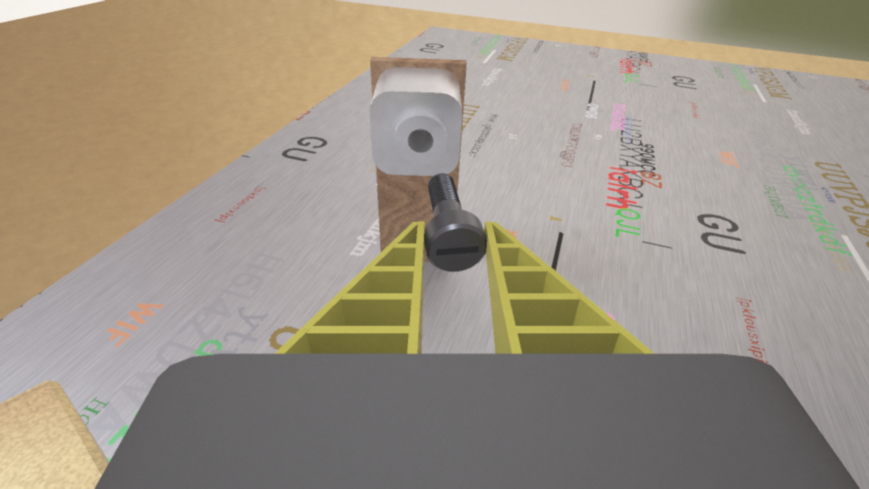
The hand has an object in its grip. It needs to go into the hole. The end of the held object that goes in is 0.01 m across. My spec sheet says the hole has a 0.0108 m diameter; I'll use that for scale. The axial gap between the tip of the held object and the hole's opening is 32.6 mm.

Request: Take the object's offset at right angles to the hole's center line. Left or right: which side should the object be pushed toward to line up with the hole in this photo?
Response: left

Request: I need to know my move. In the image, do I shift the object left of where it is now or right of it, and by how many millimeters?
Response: Left of it, 8.4 mm
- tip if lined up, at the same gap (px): [418, 181]
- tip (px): [440, 184]
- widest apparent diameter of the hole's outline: 26 px
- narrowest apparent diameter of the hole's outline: 24 px
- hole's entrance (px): [420, 141]
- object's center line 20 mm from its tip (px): [448, 215]
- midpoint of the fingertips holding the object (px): [454, 228]
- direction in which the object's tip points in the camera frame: [-0.12, -0.62, 0.78]

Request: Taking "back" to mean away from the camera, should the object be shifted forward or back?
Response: forward

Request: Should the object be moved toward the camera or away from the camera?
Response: toward the camera
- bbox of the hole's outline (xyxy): [407, 129, 433, 152]
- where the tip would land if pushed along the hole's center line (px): [440, 143]
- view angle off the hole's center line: 26.0°
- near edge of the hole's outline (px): [420, 129]
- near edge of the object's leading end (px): [441, 172]

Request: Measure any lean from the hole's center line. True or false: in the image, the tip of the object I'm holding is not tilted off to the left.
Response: False
